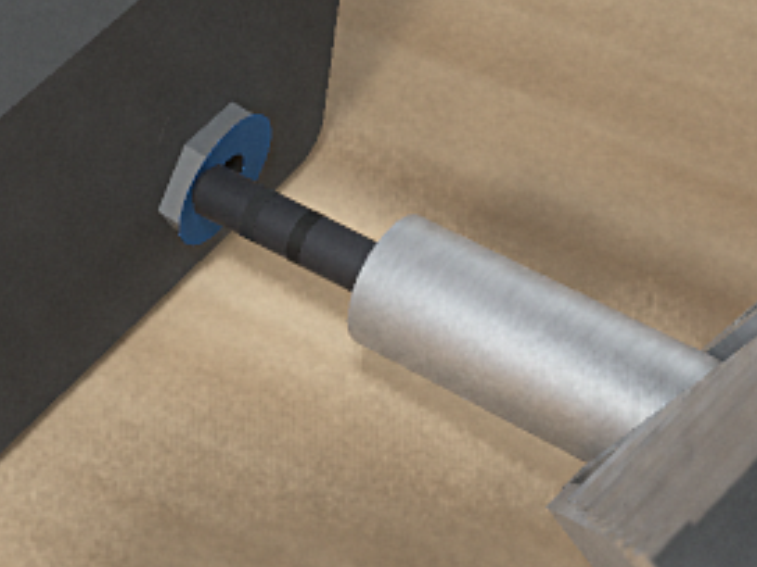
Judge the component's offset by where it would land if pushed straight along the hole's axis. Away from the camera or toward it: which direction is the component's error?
Toward the camera.

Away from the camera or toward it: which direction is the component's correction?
Away from the camera.

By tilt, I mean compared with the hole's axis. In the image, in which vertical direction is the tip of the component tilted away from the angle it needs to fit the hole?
Down

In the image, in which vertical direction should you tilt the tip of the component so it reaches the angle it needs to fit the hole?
Up

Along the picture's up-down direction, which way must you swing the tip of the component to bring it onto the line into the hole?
Upward

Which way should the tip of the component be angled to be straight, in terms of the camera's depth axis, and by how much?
Toward the camera, 5°

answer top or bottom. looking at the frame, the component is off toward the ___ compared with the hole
bottom

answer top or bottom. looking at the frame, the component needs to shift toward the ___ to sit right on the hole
top

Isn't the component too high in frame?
No
